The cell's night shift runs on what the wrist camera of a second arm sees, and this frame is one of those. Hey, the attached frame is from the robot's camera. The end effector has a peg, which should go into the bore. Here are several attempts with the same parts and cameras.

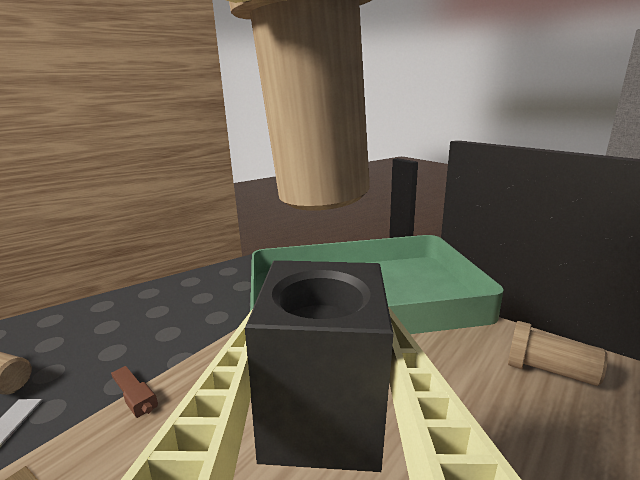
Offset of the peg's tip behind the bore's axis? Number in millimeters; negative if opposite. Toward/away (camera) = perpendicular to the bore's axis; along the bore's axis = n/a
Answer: 2

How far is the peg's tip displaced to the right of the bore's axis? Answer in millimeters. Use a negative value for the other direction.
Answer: 1
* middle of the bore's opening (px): [321, 291]
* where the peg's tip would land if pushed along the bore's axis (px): [324, 288]
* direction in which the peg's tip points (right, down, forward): [0.11, 0.91, 0.41]

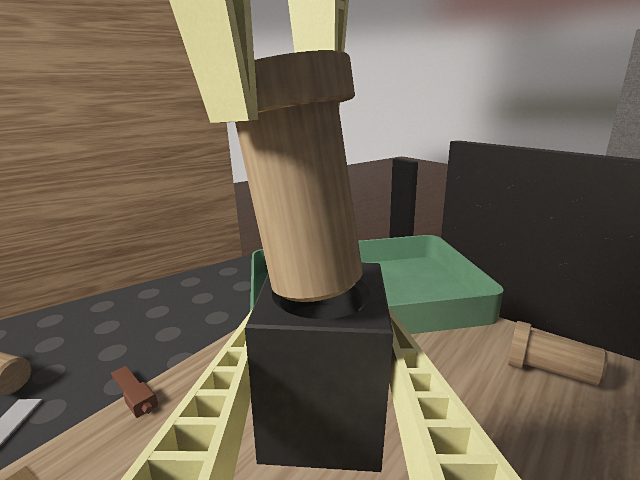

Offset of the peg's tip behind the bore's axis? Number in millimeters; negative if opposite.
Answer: -8

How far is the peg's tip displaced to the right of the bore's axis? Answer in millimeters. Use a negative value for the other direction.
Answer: -1
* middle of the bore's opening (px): [321, 291]
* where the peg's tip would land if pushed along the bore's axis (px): [318, 306]
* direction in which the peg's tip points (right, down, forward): [0.17, 0.94, 0.28]

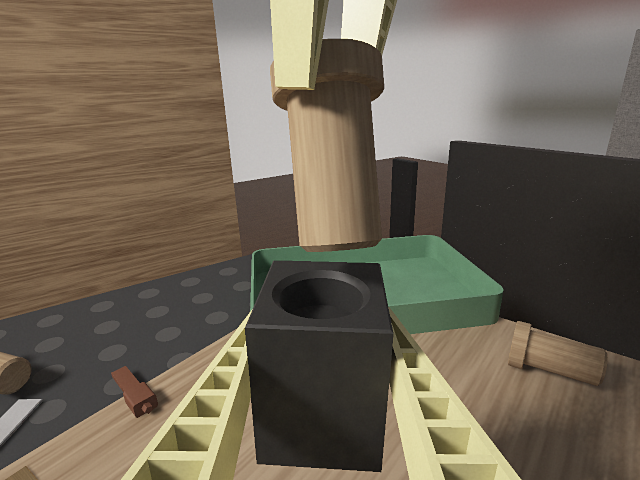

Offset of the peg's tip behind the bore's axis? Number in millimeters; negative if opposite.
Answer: 6

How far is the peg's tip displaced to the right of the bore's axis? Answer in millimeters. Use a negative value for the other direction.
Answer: 6
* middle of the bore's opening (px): [321, 291]
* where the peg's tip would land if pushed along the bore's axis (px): [340, 282]
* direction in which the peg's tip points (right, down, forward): [0.09, 1.00, 0.04]

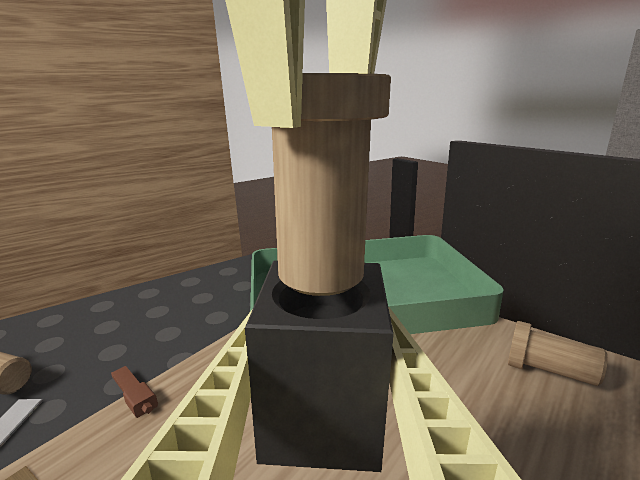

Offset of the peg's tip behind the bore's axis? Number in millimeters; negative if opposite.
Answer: 0

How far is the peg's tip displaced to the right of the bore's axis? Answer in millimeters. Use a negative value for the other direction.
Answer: 0
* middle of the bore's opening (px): [321, 291]
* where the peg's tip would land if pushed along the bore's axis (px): [321, 291]
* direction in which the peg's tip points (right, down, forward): [0.00, 0.93, 0.38]

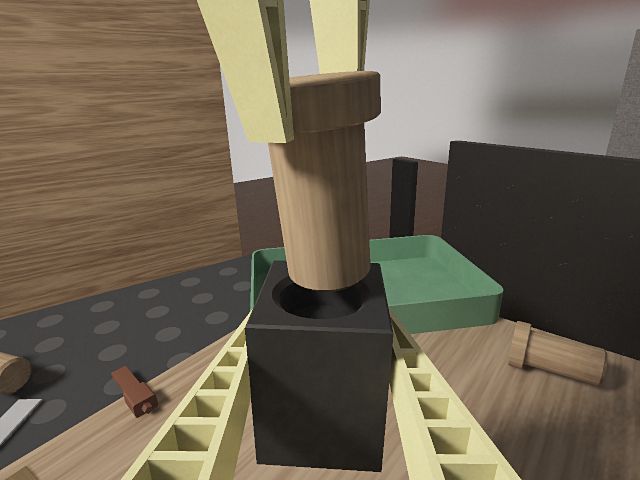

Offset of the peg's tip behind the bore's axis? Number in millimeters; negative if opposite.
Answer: 5

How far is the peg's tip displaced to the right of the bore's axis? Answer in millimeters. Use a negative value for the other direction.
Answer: 3
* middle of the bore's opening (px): [321, 291]
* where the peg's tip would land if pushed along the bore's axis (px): [329, 284]
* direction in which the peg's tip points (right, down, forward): [0.10, 0.88, 0.46]

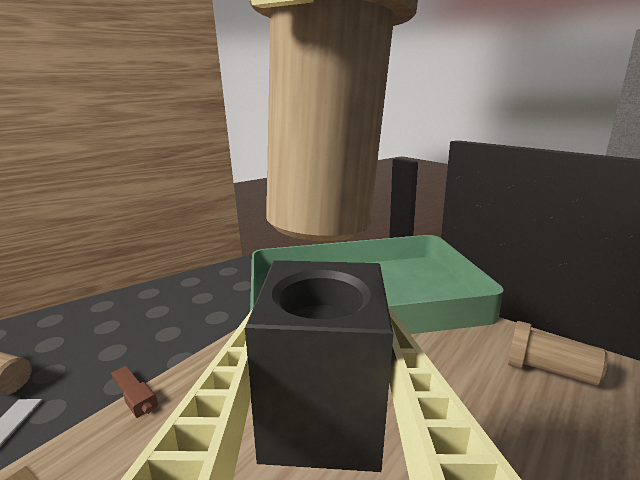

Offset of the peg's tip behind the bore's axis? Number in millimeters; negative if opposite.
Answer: -13

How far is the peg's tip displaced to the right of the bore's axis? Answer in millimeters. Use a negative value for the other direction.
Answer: -1
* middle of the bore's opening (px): [321, 291]
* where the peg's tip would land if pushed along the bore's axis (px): [318, 315]
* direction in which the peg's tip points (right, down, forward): [-0.06, 0.94, 0.34]

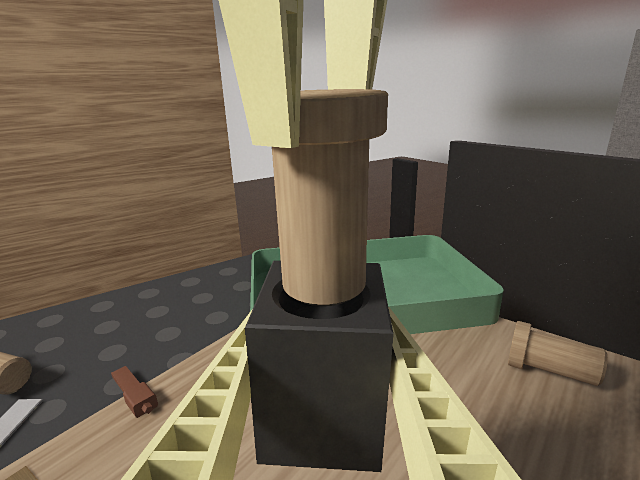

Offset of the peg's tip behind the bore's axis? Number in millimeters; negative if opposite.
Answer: 2

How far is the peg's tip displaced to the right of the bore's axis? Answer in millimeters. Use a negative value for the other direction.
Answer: 1
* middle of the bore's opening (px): [321, 291]
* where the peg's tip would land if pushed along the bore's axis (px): [324, 288]
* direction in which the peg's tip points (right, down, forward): [0.03, 0.91, 0.42]

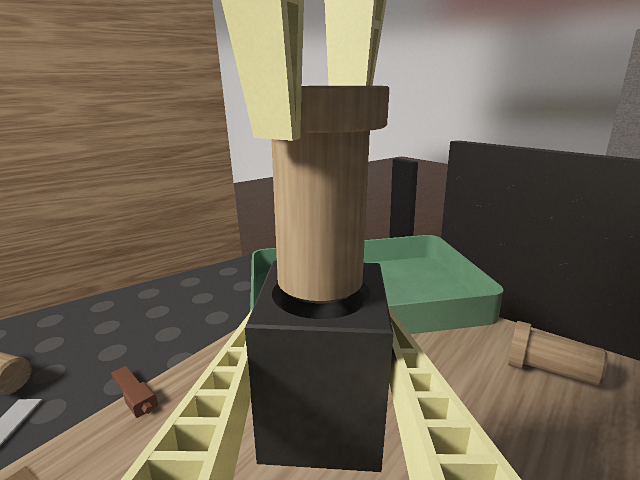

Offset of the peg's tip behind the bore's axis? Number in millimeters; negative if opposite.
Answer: 0

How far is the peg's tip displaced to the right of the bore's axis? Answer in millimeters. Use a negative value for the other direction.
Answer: 0
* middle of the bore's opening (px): [321, 291]
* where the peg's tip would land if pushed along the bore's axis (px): [320, 291]
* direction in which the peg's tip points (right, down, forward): [0.00, 0.93, 0.38]
